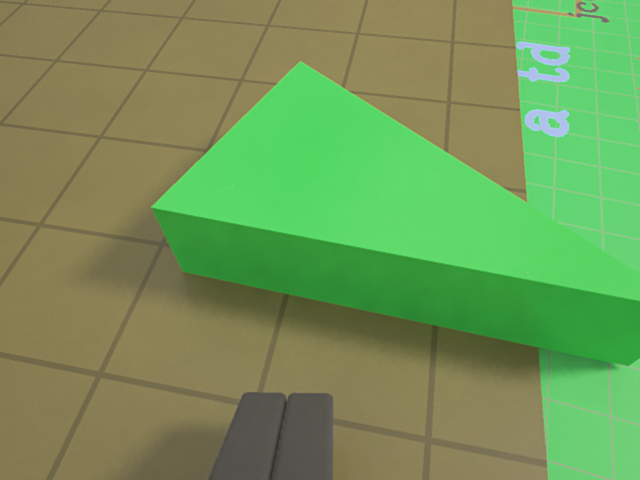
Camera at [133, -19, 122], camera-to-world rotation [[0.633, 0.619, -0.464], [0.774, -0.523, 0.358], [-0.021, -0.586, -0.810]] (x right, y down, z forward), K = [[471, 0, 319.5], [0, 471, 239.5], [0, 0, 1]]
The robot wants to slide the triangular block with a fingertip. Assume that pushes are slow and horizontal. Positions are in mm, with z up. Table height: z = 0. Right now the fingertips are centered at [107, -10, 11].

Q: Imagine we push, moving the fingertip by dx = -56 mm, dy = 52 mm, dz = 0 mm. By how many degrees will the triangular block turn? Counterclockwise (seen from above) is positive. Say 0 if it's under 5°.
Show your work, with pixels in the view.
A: The push goes from [288, 439] to [311, 186].
In the view, it goes mostly up.
The center of mass is at [356, 211]. Projected to the push's height, it's at [356, 221].
The push's line passes left of the center of mass.
Pushing up, left of the center of mass, turns it clockwise.
Answer: -27
